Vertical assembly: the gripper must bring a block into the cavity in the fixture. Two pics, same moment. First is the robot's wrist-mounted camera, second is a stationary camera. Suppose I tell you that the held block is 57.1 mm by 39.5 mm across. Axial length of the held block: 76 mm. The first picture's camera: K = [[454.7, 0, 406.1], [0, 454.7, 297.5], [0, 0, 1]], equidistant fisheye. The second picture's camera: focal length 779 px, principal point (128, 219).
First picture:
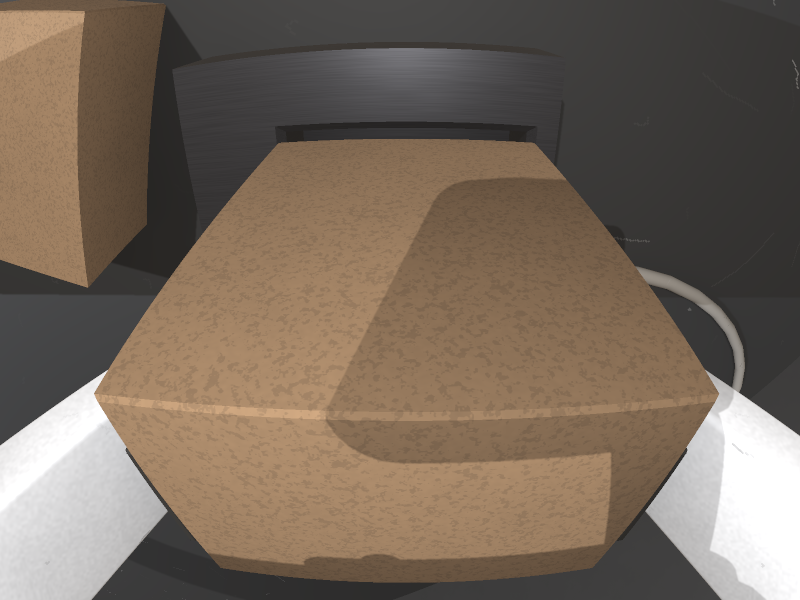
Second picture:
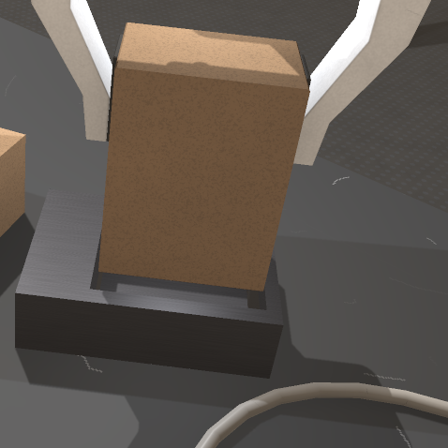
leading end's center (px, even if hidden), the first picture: (406, 218)
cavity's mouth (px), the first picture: (406, 208)
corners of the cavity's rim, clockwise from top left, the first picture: (283, 133), (528, 133), (511, 276), (301, 276)
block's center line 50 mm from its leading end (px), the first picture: (406, 367)
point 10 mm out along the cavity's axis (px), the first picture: (406, 225)
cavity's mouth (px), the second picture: (179, 261)
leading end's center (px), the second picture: (181, 248)
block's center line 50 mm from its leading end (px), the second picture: (200, 127)
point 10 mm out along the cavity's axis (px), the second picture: (183, 239)
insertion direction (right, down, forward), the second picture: [-0.09, 0.83, 0.56]
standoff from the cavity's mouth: 6 mm
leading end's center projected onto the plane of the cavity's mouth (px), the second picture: (180, 261)
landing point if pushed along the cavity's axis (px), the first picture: (406, 208)
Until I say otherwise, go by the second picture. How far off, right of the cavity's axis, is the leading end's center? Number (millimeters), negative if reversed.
0
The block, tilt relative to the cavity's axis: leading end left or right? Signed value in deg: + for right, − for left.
0
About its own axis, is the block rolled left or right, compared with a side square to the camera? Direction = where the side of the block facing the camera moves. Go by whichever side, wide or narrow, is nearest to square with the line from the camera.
right
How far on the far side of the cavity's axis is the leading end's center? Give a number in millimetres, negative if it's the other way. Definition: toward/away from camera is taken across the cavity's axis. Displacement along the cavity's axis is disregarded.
0
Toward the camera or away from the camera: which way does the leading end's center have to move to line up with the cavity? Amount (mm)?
0 mm
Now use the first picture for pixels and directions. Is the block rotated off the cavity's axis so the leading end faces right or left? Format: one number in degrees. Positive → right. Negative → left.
0
